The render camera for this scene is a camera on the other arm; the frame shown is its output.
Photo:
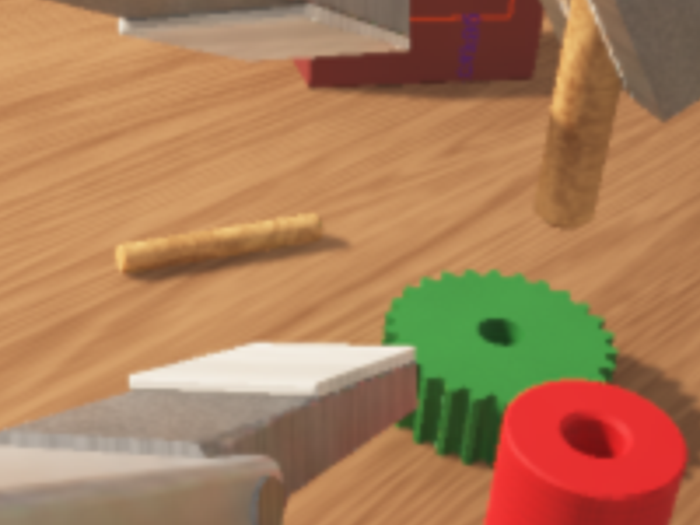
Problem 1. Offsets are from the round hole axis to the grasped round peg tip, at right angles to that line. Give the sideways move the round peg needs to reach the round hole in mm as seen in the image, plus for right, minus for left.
+8.4 mm
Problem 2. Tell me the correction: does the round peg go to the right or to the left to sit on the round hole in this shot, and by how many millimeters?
To the right, 8.4 millimeters
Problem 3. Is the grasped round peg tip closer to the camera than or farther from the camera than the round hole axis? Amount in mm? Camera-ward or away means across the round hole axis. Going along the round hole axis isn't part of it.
closer, 5.2 mm
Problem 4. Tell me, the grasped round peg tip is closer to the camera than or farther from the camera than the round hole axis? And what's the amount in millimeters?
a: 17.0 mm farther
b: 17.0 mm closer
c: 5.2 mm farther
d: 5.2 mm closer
d
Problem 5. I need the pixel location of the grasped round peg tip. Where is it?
(562, 217)
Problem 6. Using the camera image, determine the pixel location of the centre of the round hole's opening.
(595, 433)
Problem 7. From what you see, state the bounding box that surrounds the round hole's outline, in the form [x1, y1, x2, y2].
[564, 413, 627, 454]
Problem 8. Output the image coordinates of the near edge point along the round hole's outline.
(592, 453)
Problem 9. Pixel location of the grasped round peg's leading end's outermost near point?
(559, 228)
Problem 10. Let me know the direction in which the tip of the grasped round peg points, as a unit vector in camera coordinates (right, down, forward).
[-0.08, 0.85, 0.52]
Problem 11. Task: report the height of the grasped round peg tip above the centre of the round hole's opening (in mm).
30.0 mm
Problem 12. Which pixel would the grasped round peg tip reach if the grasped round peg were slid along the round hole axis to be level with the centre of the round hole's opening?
(517, 443)
